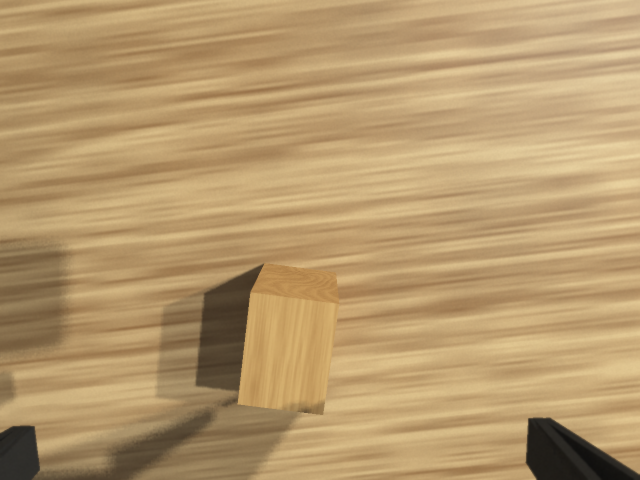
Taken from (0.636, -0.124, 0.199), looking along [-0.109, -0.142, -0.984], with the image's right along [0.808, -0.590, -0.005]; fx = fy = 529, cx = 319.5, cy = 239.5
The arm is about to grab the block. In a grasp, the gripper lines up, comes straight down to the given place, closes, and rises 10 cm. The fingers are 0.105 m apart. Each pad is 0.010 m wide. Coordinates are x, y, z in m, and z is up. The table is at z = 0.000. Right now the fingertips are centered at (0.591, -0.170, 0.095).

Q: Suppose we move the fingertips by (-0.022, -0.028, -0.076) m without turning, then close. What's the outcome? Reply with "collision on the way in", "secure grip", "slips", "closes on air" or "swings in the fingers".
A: closes on air

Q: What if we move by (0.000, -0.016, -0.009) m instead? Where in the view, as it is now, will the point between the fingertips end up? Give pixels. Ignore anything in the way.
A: (324, 471)
